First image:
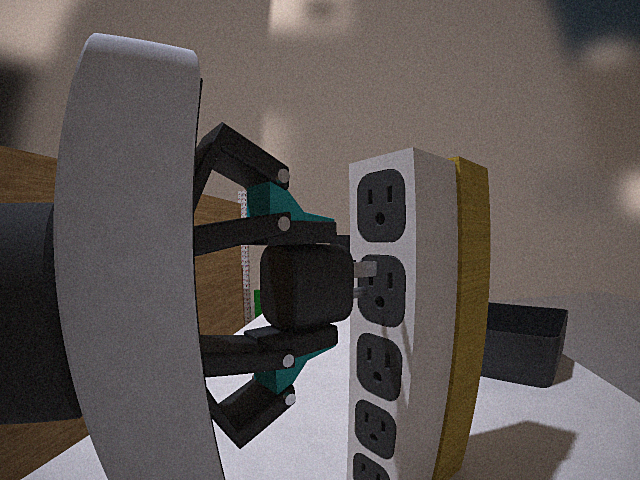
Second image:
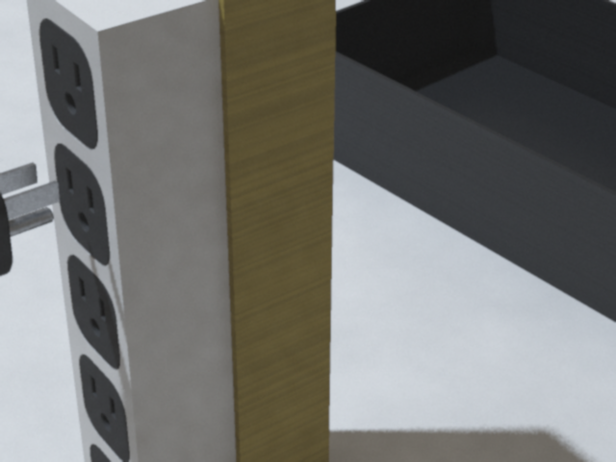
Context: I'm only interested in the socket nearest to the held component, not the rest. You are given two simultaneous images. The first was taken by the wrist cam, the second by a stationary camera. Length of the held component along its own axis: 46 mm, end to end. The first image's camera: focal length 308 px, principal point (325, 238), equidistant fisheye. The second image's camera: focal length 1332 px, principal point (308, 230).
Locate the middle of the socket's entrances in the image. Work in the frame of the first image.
(379, 290)

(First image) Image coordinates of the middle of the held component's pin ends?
(364, 278)

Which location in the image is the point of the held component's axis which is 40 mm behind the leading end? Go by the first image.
(289, 285)

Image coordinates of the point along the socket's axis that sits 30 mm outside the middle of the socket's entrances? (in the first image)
(329, 299)

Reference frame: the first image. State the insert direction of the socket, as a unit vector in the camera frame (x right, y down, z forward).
[0.80, -0.01, 0.59]

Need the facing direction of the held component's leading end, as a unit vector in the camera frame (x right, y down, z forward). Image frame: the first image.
[0.77, 0.02, 0.63]

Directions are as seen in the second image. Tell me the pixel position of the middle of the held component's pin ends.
(48, 196)

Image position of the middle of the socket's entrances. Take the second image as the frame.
(81, 205)

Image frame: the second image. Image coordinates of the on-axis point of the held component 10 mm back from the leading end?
(17, 207)

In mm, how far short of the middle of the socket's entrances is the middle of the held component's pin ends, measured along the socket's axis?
9.8 mm

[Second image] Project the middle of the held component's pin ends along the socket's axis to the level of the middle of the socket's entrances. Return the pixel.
(79, 186)

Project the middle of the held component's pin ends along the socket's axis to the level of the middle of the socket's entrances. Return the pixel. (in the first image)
(379, 276)

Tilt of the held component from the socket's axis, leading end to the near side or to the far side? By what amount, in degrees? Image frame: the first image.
Far side, 3.1°

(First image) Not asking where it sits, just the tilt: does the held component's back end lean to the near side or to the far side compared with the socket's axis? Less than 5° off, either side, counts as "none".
none

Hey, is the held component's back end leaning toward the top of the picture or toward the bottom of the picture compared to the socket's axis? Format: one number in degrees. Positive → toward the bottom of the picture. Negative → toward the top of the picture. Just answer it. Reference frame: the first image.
-1.1
